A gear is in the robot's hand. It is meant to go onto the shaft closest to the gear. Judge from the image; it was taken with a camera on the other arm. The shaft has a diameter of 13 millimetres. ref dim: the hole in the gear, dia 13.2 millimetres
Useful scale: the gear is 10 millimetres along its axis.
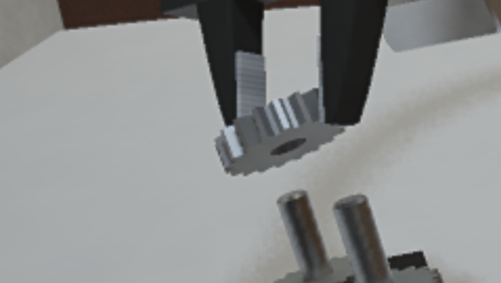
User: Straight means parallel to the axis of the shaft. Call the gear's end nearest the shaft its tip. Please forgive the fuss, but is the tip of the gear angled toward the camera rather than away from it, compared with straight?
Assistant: Yes
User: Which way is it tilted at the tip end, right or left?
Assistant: right
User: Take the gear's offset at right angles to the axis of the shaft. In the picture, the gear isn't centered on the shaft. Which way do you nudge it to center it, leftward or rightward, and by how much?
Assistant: Rightward, 14.1 mm
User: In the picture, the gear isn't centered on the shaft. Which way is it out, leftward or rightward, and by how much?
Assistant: Leftward, 14.1 mm
